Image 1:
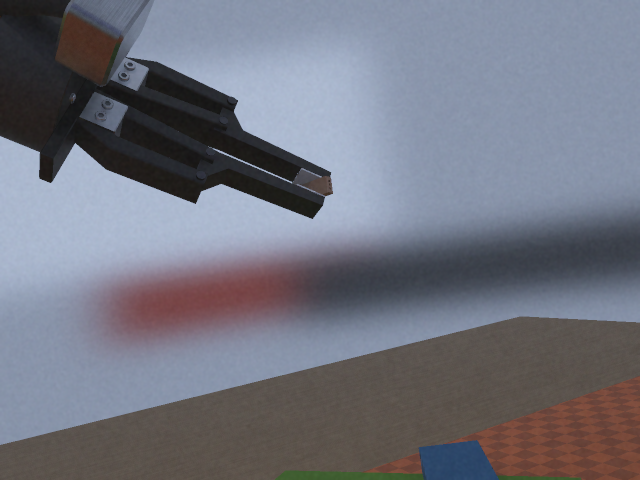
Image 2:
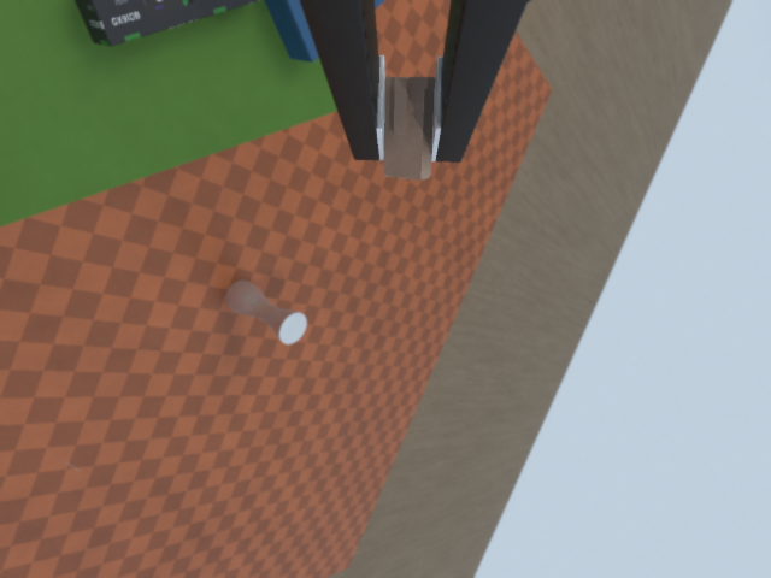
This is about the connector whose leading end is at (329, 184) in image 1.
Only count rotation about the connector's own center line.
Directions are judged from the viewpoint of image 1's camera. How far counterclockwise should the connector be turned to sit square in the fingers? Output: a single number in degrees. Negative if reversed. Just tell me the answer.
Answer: -29
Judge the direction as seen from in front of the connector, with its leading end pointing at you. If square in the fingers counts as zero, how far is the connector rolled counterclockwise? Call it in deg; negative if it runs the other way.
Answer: 29
